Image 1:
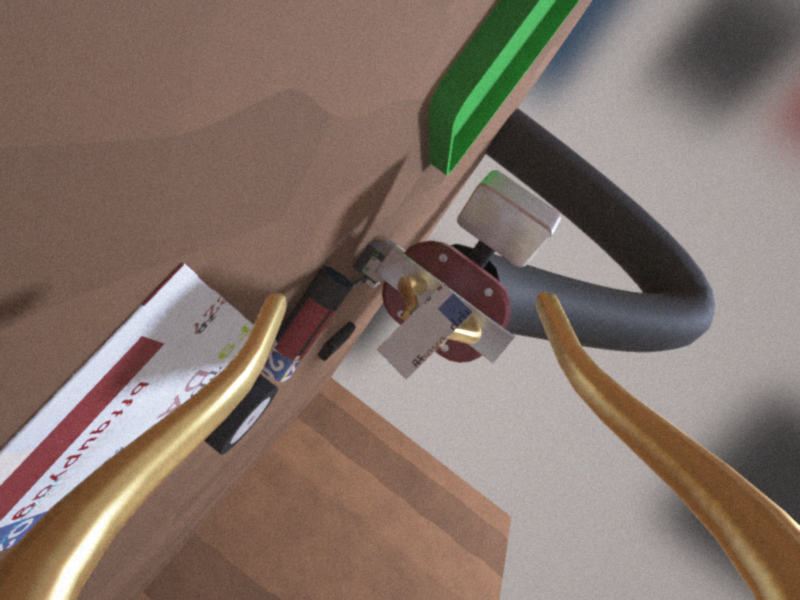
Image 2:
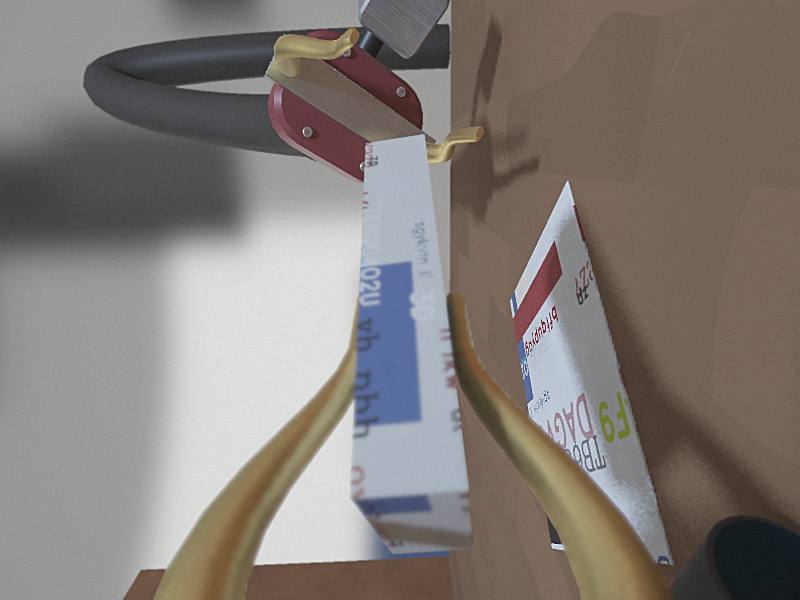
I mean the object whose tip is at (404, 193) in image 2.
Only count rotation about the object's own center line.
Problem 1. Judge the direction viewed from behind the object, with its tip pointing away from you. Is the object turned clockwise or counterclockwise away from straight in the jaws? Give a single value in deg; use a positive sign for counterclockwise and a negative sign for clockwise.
7.3

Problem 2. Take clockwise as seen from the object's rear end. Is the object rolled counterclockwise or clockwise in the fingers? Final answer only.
Counterclockwise

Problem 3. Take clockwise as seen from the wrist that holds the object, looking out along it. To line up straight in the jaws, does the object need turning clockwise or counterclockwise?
Clockwise

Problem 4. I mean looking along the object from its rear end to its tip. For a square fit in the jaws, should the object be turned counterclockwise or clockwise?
Clockwise
